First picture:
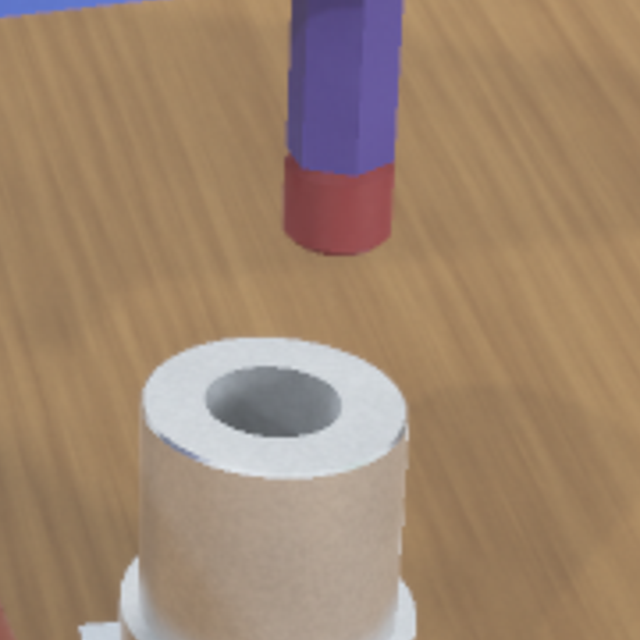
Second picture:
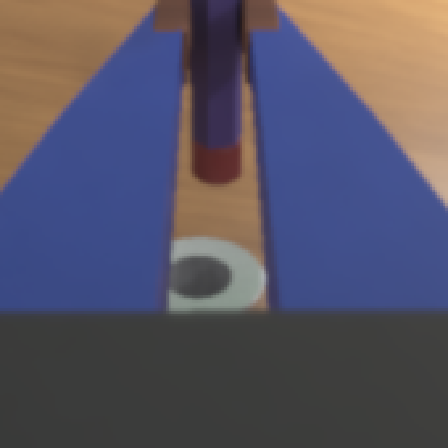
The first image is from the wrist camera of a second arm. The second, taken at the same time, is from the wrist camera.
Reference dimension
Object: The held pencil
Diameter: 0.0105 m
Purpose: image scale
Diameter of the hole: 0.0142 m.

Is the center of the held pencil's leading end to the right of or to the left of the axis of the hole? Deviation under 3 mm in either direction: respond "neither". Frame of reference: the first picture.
right
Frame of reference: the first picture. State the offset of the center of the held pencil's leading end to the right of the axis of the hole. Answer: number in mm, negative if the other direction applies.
5.6
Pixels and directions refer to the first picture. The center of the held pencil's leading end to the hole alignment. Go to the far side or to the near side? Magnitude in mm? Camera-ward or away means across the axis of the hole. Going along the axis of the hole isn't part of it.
far side, 3.5 mm
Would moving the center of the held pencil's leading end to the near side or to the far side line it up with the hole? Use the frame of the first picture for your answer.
far side
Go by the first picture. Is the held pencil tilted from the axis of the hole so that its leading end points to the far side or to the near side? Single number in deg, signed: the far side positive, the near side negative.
0.0
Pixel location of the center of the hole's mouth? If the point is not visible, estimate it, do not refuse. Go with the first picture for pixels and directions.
(273, 401)
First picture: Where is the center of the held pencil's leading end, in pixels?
(335, 236)
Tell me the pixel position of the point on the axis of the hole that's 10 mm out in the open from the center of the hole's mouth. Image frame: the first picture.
(275, 317)
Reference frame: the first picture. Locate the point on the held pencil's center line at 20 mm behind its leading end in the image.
(344, 48)
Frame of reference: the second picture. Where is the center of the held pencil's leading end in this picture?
(217, 174)
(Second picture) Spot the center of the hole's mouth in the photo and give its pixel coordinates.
(198, 276)
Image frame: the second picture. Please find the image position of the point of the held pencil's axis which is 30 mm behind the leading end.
(216, 40)
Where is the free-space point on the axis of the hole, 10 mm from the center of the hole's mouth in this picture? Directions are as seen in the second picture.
(197, 236)
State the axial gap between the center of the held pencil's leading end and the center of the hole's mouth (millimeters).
21.3 mm
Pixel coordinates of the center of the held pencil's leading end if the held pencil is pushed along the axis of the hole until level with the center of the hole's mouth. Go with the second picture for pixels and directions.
(217, 260)
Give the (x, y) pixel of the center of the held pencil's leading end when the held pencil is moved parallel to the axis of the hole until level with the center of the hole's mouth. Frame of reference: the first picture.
(327, 422)
